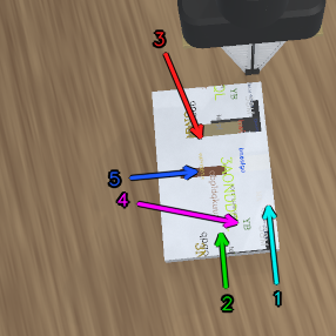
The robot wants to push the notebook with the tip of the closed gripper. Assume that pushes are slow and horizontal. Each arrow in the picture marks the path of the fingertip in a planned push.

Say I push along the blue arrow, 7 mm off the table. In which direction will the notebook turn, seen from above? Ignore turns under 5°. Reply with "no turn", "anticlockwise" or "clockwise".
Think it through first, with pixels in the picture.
The push goes from [131, 177] to [195, 171].
In the picture, it goes mostly right.
The center of mass is at [214, 170].
The push's line passes through the center of mass.
Pushing right, through the center of mass, slides it with almost no turn.
Answer: no turn
